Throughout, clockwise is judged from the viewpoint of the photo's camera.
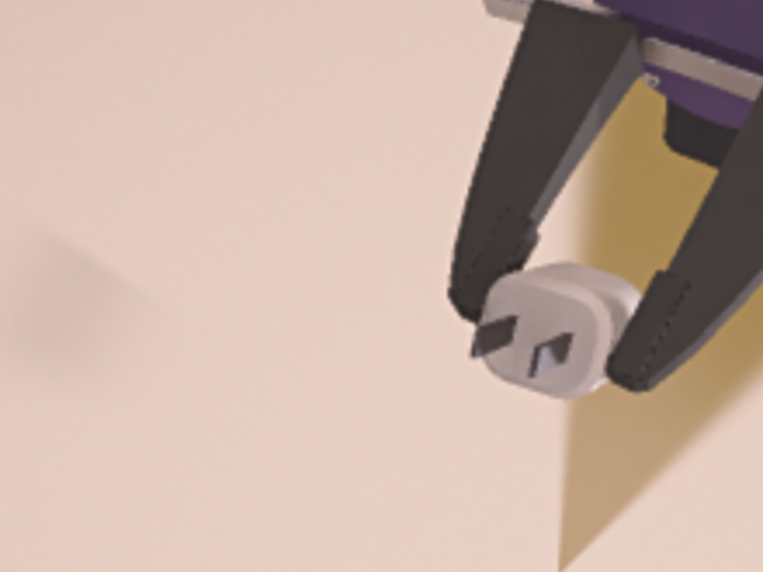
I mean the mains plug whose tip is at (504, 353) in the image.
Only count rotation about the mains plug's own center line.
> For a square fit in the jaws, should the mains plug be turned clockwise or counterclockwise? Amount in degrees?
5.0° clockwise
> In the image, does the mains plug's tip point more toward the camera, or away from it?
Toward
